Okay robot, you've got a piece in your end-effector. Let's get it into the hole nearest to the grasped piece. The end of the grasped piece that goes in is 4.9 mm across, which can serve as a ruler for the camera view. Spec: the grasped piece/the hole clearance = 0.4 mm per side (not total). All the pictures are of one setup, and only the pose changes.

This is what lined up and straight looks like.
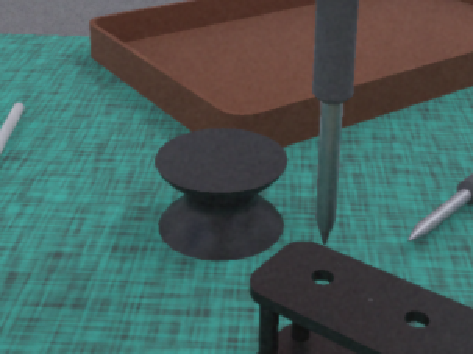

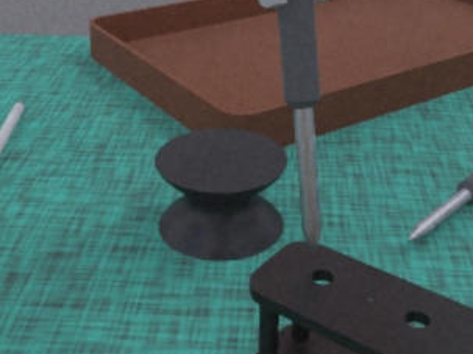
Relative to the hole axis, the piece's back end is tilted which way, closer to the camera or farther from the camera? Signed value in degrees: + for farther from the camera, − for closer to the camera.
+18
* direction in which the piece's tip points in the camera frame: [0.07, 1.00, 0.02]

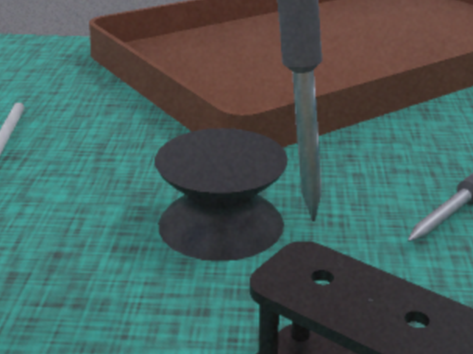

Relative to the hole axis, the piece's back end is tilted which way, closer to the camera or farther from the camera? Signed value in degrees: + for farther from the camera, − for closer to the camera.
+5
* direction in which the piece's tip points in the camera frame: [0.08, 0.97, 0.23]

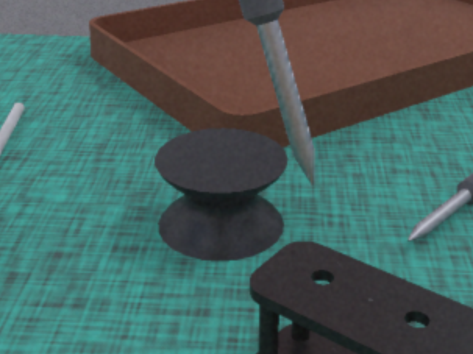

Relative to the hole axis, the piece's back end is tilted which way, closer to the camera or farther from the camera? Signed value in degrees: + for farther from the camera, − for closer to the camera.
+13
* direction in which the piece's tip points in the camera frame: [0.27, 0.96, 0.09]

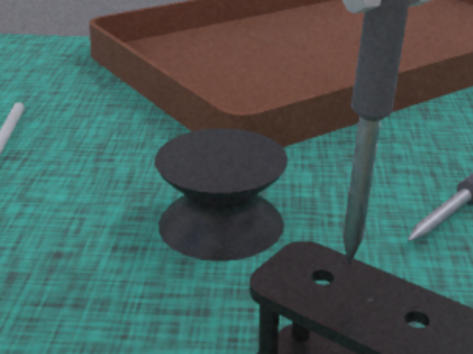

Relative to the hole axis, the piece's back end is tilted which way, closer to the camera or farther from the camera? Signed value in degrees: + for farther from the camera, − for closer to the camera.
+3
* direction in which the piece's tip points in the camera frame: [-0.09, 0.95, 0.29]

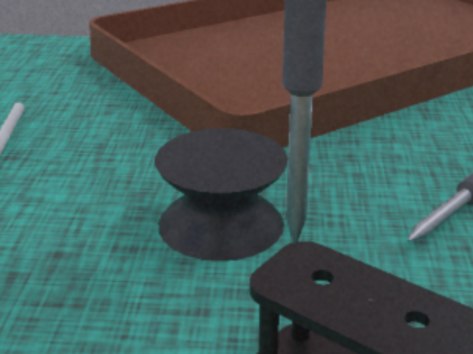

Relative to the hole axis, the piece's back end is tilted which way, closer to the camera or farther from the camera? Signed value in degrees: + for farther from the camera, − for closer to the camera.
+6
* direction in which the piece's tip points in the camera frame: [-0.03, 0.97, 0.23]

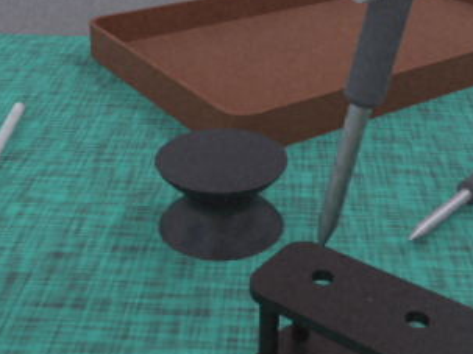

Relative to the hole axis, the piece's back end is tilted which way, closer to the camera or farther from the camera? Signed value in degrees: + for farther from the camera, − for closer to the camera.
+5
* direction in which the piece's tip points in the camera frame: [-0.22, 0.94, 0.26]

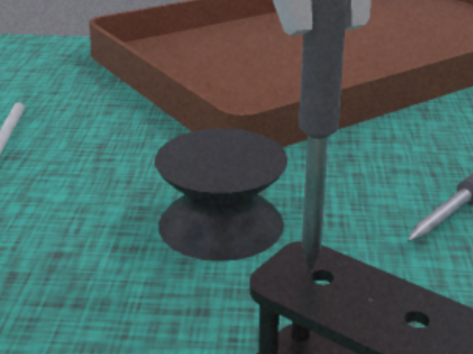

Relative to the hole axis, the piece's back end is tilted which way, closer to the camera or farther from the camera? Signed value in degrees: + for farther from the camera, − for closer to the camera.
0
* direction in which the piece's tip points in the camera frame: [-0.03, 0.94, 0.33]
